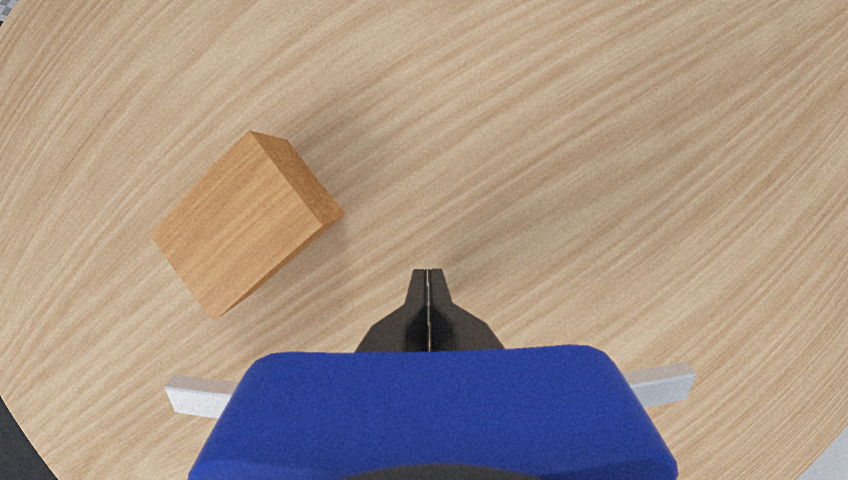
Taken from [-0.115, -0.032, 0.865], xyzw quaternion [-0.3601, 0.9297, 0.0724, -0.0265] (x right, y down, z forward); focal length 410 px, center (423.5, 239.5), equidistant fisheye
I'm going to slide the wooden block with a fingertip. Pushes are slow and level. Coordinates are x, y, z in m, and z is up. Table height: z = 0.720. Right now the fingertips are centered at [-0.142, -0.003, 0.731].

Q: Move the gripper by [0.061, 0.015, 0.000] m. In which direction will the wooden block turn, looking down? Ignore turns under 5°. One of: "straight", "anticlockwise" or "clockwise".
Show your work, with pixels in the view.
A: The push goes from [428, 294] to [268, 206].
In the view, it goes mostly left.
The center of mass is at [249, 223]. Projected to the push's height, it's at [256, 221].
The push's line passes above the center of mass.
Pushing left, above the center of mass, turns it counterclockwise.
Answer: anticlockwise
